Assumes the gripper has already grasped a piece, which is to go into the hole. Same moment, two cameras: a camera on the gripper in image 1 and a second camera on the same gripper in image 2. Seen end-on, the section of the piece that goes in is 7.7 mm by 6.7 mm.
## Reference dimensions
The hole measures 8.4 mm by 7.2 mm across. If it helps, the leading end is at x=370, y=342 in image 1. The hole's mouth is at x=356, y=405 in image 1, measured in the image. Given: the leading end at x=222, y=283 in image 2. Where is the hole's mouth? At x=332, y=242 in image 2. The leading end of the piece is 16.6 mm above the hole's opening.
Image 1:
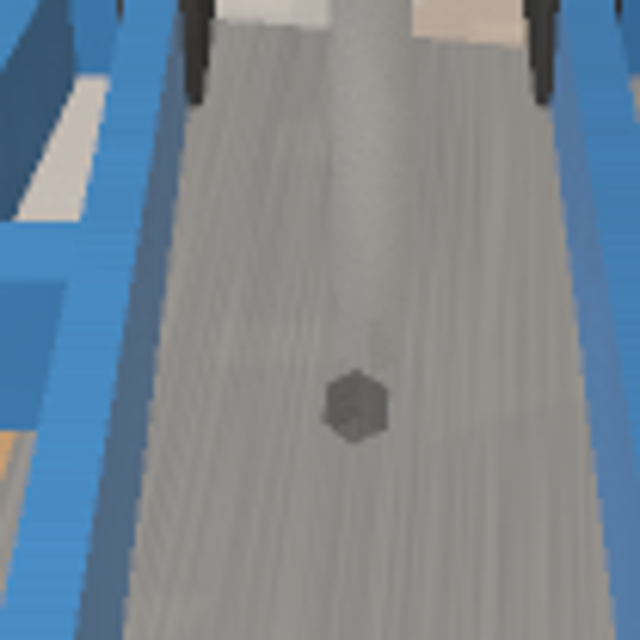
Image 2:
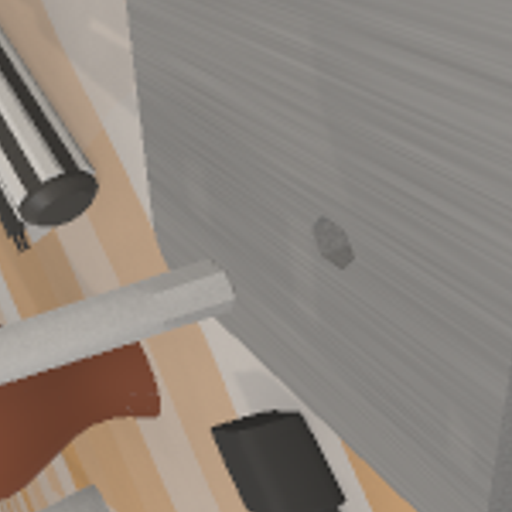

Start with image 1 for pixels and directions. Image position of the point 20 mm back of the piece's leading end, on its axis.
x=370, y=219
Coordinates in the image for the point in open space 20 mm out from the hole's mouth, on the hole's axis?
x=356, y=293
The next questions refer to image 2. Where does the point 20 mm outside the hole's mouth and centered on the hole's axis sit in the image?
x=185, y=290
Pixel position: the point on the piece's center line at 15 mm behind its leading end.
x=112, y=319
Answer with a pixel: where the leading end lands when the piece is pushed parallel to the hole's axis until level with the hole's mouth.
x=348, y=242
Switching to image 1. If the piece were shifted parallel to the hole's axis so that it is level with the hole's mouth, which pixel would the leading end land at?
x=370, y=435
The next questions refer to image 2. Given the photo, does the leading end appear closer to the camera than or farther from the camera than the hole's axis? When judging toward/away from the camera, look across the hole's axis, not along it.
closer
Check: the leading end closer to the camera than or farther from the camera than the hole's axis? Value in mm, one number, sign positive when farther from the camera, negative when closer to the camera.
-3.4
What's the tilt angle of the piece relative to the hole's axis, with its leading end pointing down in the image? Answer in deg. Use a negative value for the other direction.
0
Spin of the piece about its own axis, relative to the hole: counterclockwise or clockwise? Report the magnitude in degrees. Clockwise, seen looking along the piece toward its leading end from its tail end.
6° counterclockwise
